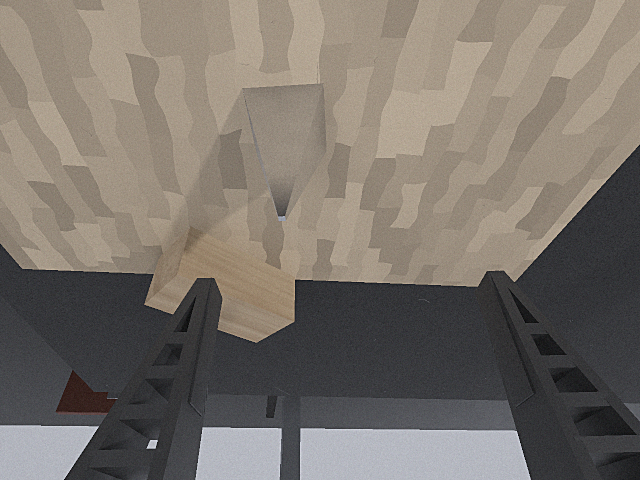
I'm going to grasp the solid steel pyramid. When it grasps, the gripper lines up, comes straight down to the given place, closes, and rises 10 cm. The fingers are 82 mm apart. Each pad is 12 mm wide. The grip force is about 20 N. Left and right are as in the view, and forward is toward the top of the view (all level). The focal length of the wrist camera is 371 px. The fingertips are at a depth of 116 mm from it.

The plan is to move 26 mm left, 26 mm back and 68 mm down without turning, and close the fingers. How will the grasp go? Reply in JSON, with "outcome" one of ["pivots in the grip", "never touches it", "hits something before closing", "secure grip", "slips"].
{"outcome": "secure grip"}

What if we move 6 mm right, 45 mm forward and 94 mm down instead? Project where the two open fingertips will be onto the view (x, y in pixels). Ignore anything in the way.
(247, 16) and (460, 12)

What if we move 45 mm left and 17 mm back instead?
(98, 317) and (335, 311)

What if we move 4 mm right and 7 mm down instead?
(235, 269) and (486, 263)

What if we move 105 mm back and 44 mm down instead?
(266, 320) and (400, 317)
